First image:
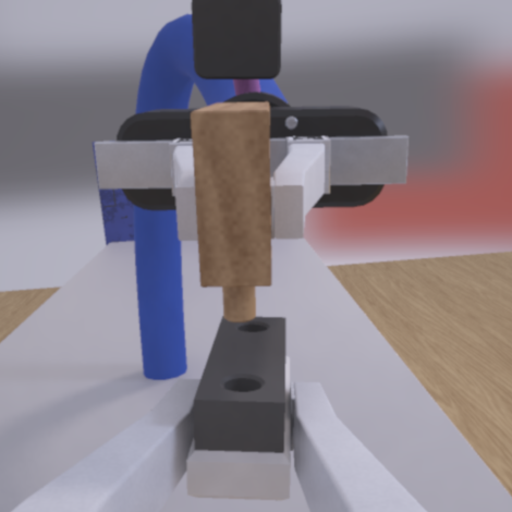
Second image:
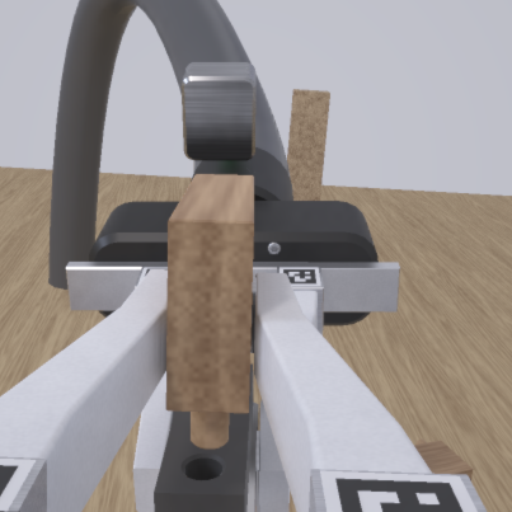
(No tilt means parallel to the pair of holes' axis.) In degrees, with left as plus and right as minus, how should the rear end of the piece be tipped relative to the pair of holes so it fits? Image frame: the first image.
-2°
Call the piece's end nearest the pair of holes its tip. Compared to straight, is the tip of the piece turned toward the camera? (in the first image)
No
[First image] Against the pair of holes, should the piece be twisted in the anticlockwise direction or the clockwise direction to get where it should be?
clockwise
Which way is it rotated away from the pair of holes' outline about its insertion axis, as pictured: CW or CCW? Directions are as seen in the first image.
CCW
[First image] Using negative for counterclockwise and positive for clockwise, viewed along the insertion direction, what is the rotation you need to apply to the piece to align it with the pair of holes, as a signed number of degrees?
+2°
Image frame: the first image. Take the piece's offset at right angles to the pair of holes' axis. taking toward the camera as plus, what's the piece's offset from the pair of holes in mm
-12 mm
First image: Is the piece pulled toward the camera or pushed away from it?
pushed
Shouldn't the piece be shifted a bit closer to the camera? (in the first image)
Yes
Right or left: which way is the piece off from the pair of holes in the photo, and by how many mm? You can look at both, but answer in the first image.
Left, 1 mm
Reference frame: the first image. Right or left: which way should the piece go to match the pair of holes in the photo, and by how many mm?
Right, 1 mm
